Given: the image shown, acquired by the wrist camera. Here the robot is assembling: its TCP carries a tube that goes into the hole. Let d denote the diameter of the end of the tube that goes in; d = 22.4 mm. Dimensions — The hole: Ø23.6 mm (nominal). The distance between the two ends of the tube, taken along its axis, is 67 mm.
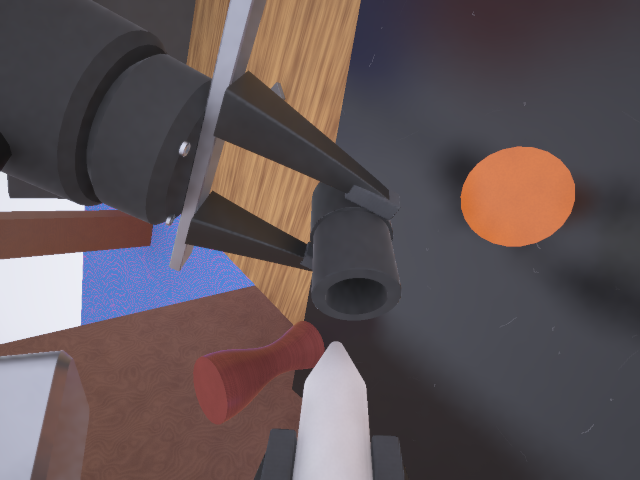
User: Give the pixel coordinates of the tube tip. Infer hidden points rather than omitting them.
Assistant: [336, 346]

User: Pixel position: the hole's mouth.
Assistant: [356, 297]

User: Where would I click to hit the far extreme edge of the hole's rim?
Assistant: [356, 314]

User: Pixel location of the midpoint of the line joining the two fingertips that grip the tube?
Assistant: [333, 441]

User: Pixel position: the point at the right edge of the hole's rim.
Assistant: [388, 296]

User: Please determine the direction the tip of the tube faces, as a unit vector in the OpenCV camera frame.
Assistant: [0.07, -0.46, 0.88]

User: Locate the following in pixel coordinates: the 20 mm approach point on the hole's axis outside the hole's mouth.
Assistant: [360, 348]

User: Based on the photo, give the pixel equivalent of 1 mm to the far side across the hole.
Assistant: 1.5

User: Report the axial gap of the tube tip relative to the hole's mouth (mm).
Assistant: 6

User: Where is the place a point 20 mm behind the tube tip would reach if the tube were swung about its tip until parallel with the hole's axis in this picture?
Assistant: [337, 396]

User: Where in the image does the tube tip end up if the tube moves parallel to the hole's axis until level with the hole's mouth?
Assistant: [335, 332]

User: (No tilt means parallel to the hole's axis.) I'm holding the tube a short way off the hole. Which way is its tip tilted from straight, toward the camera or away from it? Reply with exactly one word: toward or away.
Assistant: away

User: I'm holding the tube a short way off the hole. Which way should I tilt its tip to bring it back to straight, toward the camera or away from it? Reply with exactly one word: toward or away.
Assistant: toward

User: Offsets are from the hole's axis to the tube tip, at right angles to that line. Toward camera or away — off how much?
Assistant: 26 mm away from the camera.

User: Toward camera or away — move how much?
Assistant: 26 mm toward the camera.

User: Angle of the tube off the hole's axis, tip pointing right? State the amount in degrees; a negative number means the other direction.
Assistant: 2

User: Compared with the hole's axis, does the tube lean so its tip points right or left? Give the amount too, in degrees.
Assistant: 2° right
